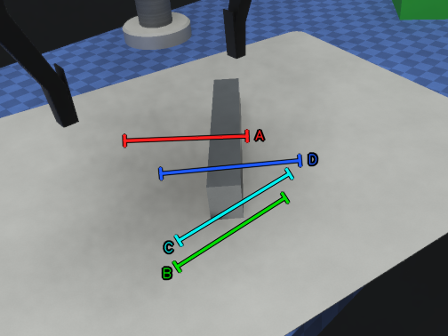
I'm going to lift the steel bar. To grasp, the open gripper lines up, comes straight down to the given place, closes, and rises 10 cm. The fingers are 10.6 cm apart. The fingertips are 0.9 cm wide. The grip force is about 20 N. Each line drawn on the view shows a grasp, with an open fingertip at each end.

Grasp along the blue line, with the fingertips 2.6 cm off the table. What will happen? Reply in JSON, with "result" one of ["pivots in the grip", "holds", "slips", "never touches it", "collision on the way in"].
{"result": "pivots in the grip"}
